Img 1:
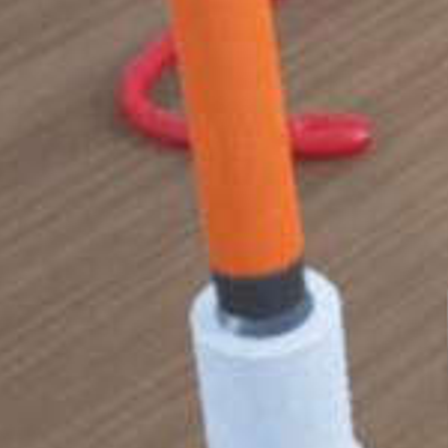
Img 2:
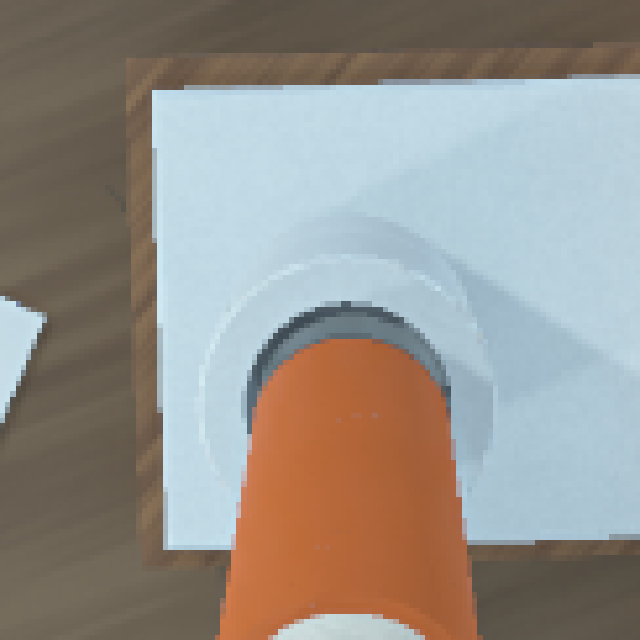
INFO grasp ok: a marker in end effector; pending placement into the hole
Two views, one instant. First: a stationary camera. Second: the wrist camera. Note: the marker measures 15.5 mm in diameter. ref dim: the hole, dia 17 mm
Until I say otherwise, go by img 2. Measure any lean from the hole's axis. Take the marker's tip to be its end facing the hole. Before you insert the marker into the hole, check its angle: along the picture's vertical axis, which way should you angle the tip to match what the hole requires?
Down
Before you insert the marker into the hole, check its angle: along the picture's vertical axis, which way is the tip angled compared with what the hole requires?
Up
